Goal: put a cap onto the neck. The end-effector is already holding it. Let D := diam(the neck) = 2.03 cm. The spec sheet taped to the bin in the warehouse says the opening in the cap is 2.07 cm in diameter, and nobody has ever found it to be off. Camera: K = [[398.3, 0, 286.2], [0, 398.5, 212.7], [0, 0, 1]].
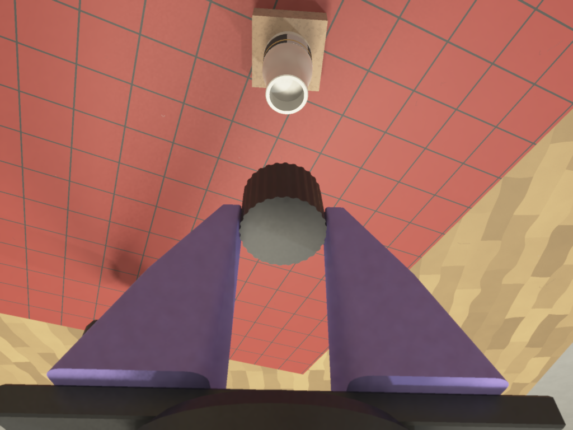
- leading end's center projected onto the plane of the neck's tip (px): [285, 96]
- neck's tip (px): [286, 95]
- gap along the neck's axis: 72 mm
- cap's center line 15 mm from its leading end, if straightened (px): [281, 227]
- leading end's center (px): [282, 196]

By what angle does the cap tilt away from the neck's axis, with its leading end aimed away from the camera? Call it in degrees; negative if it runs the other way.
8
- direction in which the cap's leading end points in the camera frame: [-0.03, -0.58, 0.81]
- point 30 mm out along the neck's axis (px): [285, 129]
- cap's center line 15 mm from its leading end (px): [282, 223]
